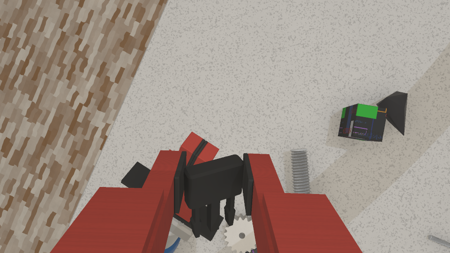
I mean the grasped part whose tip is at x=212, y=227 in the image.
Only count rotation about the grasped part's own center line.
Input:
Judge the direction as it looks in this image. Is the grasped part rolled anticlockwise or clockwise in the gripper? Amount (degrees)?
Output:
anticlockwise, 26°
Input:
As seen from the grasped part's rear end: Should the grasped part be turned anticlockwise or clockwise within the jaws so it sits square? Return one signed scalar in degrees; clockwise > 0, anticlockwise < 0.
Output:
26
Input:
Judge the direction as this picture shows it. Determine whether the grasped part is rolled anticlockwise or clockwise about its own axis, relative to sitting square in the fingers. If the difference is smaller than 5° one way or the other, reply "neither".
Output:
anticlockwise
